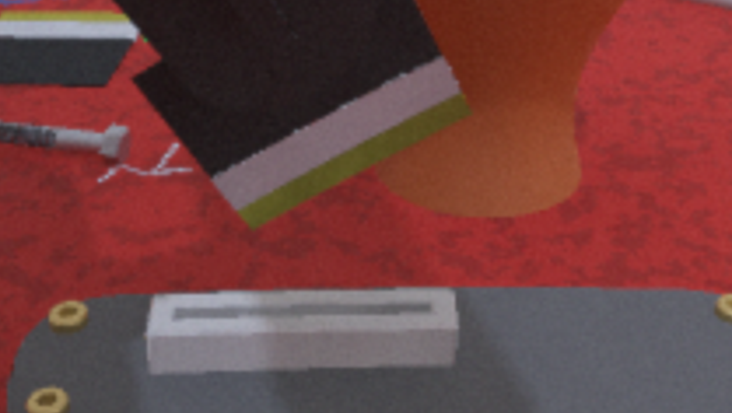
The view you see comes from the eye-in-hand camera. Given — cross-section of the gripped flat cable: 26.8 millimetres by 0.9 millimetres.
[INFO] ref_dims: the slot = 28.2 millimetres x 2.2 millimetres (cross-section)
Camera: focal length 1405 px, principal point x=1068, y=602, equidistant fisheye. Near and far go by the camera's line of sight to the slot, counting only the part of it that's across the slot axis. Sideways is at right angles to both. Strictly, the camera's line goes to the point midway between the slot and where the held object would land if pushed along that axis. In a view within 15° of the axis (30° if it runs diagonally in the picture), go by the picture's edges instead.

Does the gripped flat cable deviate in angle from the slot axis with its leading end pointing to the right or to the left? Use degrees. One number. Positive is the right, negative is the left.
25

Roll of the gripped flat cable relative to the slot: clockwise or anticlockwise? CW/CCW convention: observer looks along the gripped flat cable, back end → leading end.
Anticlockwise

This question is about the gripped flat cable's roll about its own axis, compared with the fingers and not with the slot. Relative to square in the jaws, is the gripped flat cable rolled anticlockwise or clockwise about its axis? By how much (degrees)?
0 degrees

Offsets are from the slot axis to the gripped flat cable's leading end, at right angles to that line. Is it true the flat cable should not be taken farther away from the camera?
Yes

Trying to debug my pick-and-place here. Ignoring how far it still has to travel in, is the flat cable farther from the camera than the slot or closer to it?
Farther

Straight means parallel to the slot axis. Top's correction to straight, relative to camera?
25° away from the camera.

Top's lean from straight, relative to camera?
25° toward the camera.
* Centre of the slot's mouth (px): x=302, y=308
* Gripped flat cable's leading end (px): x=359, y=168
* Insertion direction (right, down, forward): [-0.32, 0.71, 0.63]
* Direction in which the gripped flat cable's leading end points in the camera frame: [-0.05, 0.29, 0.96]
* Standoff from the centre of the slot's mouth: 1.1 cm
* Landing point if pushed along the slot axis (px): x=354, y=258
